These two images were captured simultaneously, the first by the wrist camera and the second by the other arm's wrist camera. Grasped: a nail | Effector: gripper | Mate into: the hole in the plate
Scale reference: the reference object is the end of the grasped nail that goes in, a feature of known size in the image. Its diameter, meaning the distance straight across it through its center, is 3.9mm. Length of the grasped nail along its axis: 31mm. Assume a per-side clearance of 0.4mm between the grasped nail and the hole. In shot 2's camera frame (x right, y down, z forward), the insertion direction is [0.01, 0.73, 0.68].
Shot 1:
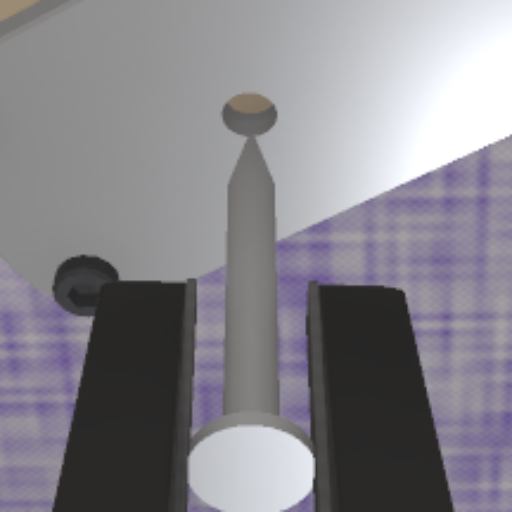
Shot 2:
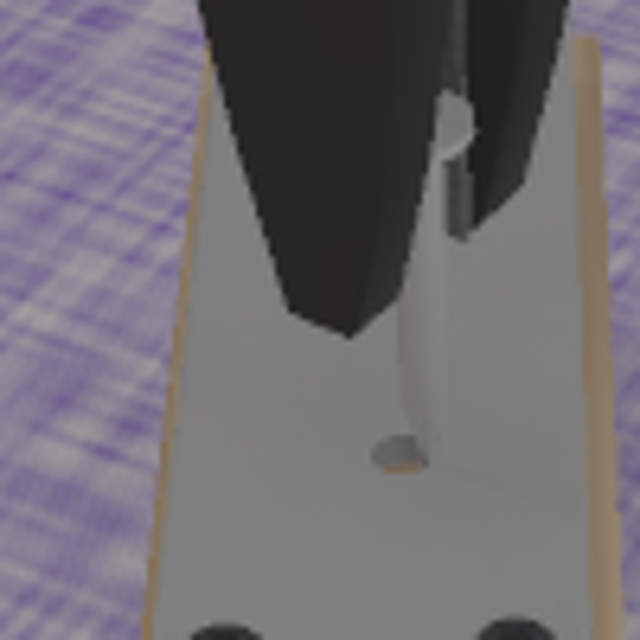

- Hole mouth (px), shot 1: [249, 114]
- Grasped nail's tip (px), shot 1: [251, 136]
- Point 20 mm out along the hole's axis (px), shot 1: [244, 306]
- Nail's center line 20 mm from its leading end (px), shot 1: [251, 330]
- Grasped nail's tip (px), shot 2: [429, 461]
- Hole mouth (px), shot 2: [402, 454]
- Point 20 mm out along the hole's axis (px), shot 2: [390, 243]
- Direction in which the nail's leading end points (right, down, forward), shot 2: [0.00, 0.74, 0.67]
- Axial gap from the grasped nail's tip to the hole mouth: 0.2 mm
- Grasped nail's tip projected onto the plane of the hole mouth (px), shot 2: [429, 463]
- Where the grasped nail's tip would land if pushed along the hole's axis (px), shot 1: [251, 135]
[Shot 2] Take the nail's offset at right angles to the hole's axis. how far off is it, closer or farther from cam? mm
closer, 1.2 mm
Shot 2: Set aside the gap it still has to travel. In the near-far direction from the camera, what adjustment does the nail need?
Move it farther from the camera.
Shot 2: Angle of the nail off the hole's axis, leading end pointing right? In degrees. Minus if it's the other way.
-0.3
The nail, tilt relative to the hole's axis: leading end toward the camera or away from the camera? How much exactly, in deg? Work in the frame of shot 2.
0.9 degrees toward
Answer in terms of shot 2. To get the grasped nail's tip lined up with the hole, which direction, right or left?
Left
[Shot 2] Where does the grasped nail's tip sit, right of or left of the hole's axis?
Right
